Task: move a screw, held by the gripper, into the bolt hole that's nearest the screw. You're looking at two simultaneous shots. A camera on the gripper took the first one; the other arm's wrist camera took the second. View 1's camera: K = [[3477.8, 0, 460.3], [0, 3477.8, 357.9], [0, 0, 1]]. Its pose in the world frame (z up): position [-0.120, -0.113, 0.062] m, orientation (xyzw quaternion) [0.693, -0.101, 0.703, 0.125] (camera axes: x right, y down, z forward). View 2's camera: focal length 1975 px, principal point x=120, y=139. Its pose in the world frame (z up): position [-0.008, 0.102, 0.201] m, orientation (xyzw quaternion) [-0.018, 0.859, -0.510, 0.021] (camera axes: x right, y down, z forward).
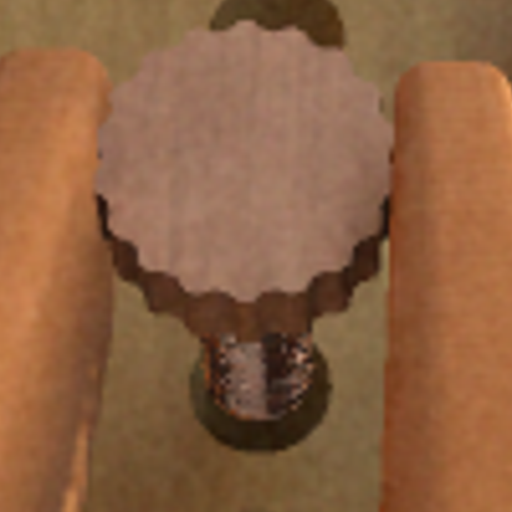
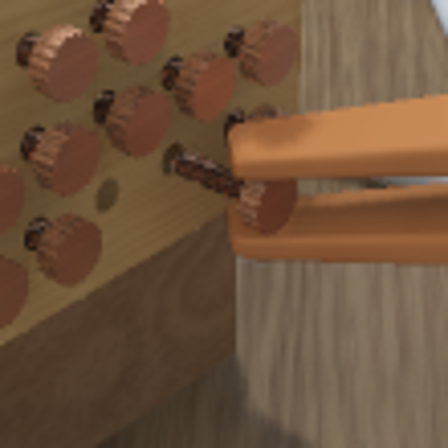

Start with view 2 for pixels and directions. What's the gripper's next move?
It's lined up and straight, so guide it straight in.
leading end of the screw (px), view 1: x=259, y=372
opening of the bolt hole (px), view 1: x=260, y=386
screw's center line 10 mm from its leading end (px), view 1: x=252, y=264
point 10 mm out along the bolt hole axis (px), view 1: x=253, y=280
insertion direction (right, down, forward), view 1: [-0.03, 0.37, 0.93]
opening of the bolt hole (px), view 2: x=172, y=159
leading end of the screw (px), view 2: x=181, y=162
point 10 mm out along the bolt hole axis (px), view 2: x=224, y=181
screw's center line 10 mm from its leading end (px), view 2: x=232, y=184
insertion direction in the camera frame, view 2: [-0.73, -0.32, 0.61]
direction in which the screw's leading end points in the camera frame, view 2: [-0.73, -0.31, 0.60]
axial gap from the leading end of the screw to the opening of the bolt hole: 0.16 cm
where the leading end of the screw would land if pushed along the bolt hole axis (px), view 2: x=173, y=158
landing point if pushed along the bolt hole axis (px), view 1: x=260, y=388
